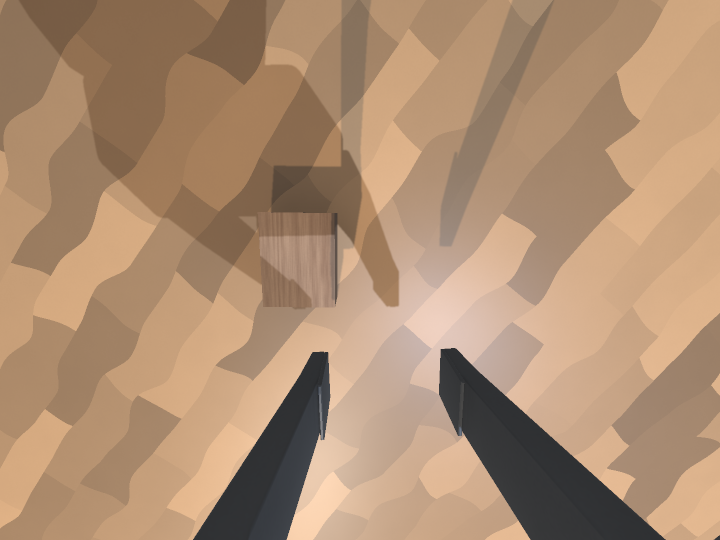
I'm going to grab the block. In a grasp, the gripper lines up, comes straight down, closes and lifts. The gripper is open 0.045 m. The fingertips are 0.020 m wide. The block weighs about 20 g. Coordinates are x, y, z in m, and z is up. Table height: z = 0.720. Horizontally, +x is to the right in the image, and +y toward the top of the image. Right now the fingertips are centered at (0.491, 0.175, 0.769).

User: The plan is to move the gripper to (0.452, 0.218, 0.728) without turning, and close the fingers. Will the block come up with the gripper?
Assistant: Yes
